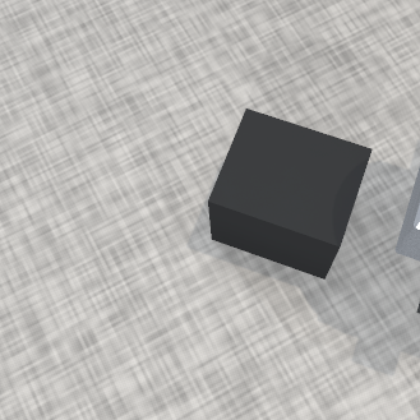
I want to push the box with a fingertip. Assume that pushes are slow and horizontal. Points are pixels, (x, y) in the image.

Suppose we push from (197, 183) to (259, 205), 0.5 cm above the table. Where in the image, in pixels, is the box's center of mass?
(286, 197)

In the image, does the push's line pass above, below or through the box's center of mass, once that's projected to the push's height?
Through it

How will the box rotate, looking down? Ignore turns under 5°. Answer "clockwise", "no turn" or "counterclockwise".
no turn
